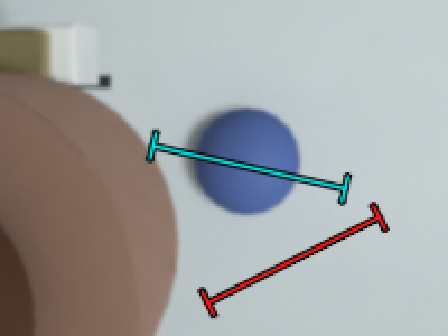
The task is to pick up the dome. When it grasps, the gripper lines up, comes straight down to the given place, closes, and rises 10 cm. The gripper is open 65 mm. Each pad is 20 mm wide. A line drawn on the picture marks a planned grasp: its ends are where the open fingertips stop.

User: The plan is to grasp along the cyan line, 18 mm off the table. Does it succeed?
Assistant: No
